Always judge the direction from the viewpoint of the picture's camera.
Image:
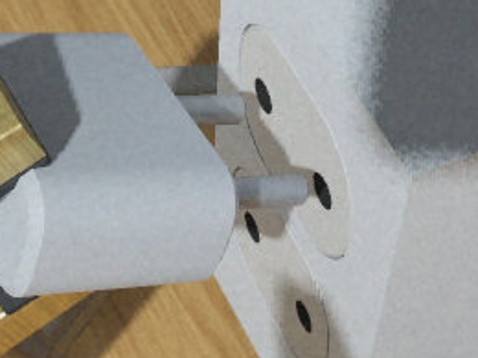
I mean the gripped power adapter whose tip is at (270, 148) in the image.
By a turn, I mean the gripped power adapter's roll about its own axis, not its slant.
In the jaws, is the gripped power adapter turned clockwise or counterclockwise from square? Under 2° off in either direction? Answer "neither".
Counterclockwise
